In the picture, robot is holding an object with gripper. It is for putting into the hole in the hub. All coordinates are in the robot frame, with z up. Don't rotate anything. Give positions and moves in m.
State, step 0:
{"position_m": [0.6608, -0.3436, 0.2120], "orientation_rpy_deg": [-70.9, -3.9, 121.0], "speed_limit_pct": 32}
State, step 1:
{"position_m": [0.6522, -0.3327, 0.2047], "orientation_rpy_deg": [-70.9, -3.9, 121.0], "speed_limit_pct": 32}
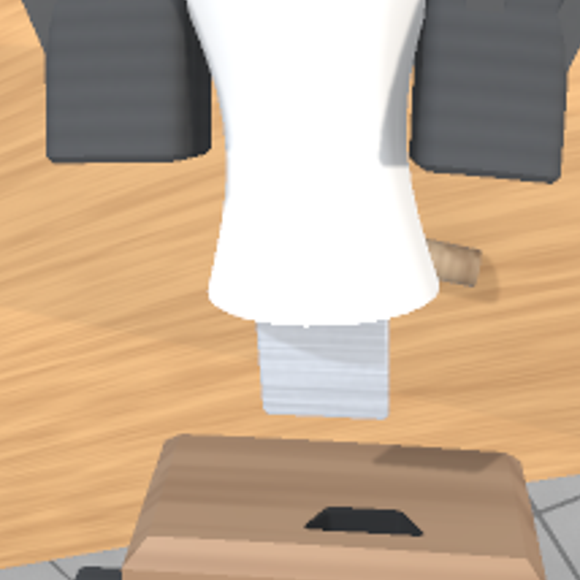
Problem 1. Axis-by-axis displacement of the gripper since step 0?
[-0.0086, 0.0109, -0.0073]
